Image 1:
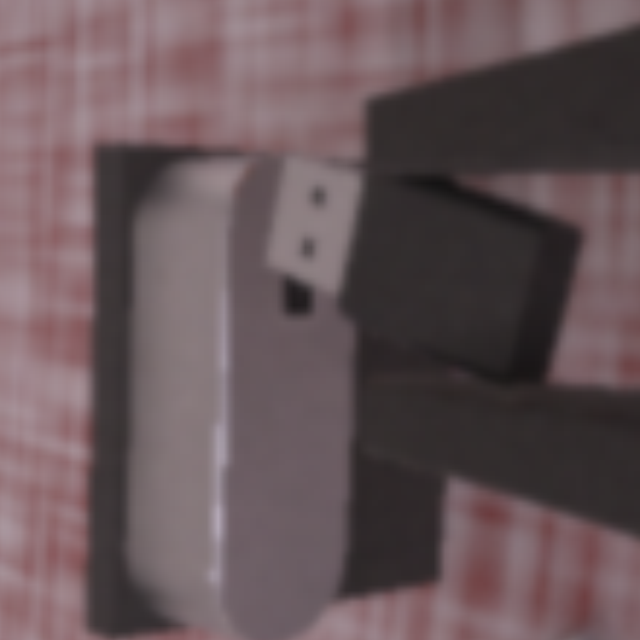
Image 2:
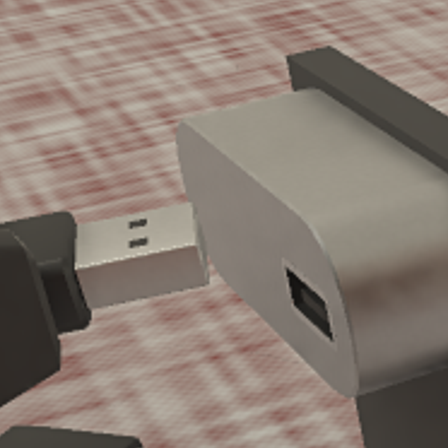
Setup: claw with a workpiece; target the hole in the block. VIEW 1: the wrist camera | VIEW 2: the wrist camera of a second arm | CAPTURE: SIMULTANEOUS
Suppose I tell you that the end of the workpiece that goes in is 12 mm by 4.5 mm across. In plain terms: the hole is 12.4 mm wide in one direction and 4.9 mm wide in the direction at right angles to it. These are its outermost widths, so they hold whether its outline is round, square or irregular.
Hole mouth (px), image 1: (298, 262)
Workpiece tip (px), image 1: (289, 209)
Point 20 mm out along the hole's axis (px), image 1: (428, 264)
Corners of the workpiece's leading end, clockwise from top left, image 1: (285, 151), (315, 153), (293, 265), (263, 264)
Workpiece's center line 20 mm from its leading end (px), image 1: (433, 263)
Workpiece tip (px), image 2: (202, 242)
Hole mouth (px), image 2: (309, 303)
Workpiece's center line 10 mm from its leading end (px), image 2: (101, 263)
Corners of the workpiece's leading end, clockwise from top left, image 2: (193, 200), (205, 241), (210, 286), (198, 243)
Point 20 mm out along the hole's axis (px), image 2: (128, 355)
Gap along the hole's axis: 11.0 mm
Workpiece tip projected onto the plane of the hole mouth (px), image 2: (305, 214)
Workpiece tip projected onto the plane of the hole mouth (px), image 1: (221, 211)

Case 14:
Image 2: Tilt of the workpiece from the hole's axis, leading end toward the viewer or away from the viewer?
Toward

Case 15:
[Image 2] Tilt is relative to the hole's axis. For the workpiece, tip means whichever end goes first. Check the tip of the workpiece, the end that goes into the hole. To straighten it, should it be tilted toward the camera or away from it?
Away from it

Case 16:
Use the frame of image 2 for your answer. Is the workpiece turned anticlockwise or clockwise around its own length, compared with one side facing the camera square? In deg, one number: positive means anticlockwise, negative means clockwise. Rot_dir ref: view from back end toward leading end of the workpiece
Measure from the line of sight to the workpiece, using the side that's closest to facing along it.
-21

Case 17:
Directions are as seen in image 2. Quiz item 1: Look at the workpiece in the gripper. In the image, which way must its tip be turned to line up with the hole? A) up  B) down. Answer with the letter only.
A

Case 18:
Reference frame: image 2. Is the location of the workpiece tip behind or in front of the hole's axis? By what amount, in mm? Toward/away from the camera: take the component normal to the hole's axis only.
9.5 mm in front

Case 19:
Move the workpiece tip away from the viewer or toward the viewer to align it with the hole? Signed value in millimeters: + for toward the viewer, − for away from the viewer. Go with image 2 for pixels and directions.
-9.5
